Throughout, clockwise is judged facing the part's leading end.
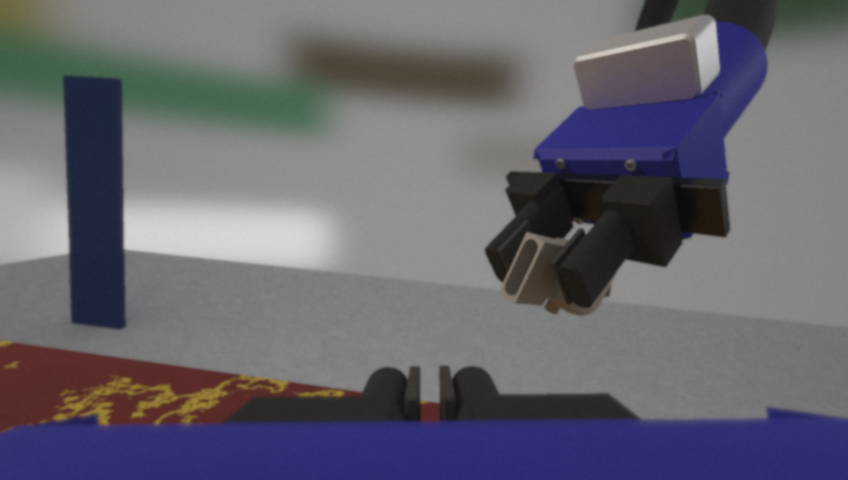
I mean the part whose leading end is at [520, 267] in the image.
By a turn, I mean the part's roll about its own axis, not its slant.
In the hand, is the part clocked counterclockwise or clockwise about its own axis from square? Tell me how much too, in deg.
15° clockwise
